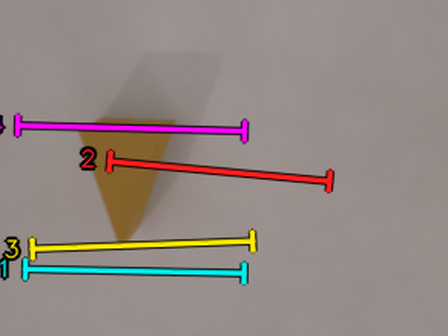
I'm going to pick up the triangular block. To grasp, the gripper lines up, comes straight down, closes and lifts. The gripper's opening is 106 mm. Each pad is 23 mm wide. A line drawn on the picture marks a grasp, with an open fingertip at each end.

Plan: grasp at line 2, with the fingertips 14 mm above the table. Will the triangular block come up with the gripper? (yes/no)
no
